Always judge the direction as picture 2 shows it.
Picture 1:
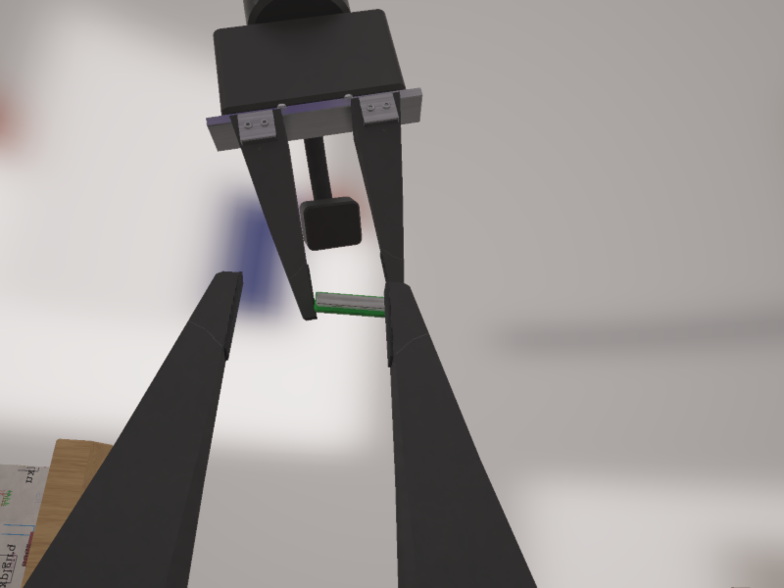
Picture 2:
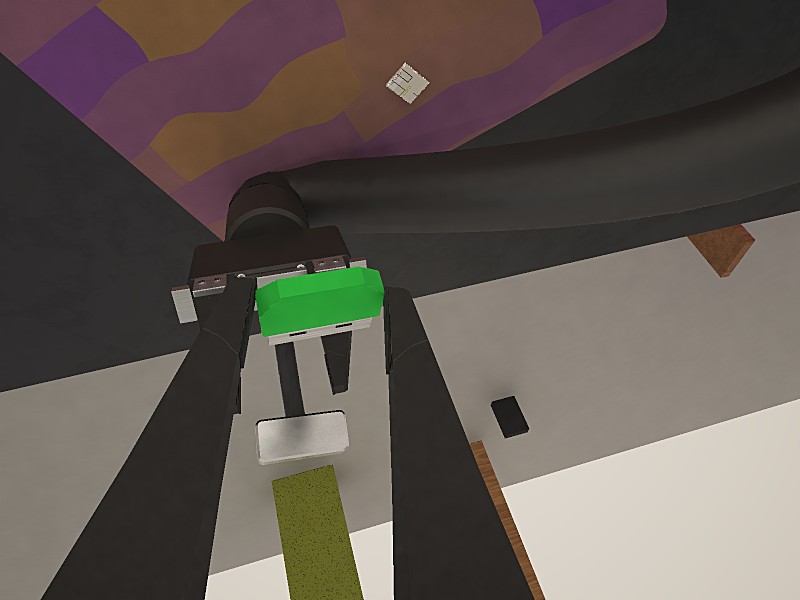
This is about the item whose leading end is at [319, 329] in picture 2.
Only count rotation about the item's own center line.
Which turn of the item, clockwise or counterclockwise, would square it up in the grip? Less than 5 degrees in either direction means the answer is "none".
Clockwise
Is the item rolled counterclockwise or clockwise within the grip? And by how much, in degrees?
15 degrees counterclockwise
